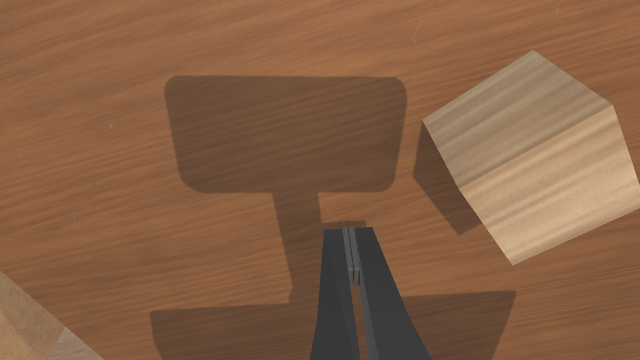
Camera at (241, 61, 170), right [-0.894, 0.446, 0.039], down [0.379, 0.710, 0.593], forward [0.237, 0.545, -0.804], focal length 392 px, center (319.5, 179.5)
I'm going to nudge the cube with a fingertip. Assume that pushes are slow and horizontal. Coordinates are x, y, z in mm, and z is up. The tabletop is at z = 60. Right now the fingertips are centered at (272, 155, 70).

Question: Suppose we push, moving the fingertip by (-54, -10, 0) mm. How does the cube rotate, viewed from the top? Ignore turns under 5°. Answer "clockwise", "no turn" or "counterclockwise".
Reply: no turn
